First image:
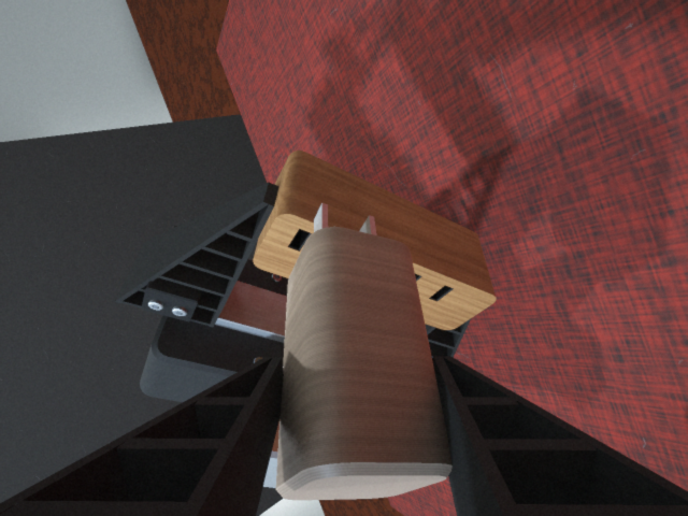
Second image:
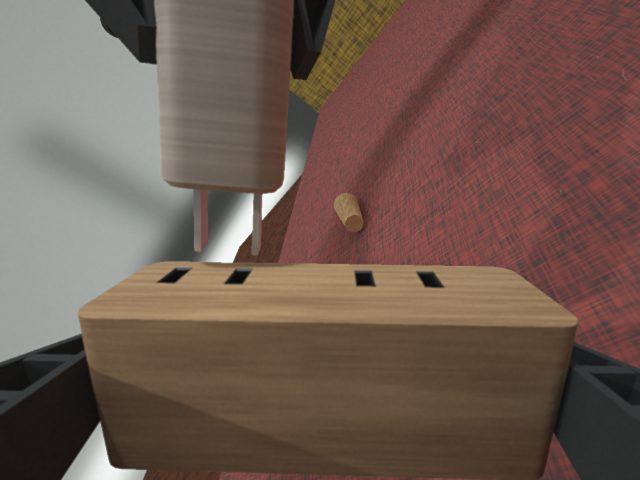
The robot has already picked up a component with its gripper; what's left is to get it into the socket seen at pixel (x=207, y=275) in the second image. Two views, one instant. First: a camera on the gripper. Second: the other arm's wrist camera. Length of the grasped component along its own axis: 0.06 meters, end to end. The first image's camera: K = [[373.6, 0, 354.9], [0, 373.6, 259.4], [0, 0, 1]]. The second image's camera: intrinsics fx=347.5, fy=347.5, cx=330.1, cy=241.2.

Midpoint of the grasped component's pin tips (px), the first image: (344,217)
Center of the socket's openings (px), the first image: (320,248)
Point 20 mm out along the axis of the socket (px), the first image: (314,307)
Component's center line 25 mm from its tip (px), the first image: (349,299)
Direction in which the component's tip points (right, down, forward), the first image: [-0.06, -0.78, 0.62]
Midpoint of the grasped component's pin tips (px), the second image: (229,250)
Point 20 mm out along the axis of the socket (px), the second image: (197,172)
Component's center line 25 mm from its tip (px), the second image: (230,141)
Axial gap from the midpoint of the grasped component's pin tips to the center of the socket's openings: 0.7 mm
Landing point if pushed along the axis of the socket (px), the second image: (229,253)
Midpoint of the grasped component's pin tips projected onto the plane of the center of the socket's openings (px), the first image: (344,215)
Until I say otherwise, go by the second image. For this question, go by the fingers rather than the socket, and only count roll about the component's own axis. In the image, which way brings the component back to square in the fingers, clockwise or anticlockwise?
anticlockwise
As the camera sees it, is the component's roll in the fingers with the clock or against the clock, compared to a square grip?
with the clock
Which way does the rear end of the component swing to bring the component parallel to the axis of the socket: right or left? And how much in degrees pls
5° left
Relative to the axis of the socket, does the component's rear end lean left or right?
Right
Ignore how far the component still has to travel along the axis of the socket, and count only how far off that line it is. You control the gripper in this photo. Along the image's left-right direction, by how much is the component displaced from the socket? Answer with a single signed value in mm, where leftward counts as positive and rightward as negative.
-4.9 mm
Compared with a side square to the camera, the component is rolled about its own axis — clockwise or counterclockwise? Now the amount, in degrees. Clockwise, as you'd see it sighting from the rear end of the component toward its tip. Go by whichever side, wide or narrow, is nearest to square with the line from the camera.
10° clockwise
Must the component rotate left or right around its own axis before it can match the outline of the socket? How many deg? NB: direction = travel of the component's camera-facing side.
7° left
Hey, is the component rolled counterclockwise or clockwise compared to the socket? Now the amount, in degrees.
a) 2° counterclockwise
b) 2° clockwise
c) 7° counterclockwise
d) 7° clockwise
c
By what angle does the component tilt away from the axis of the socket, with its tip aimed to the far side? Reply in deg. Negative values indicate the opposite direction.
2
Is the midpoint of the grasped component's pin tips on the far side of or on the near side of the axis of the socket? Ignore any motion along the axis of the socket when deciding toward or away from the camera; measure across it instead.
Far side
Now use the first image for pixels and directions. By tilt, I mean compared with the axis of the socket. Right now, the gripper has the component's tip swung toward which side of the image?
Left
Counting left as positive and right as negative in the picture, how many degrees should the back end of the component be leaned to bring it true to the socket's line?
4°
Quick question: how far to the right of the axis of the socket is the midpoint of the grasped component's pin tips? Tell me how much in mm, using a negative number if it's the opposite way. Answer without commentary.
5.8
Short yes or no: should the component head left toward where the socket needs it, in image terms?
Yes
